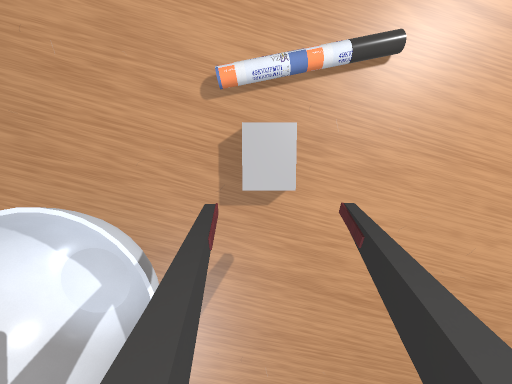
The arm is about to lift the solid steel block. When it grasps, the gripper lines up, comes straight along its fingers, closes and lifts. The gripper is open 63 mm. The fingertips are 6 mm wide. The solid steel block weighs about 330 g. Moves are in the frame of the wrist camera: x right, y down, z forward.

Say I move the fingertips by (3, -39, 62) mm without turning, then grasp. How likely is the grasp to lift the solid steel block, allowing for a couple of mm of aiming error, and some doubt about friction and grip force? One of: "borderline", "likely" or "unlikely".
likely

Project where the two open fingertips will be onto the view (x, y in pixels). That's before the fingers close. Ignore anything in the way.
(235, 152) and (314, 152)
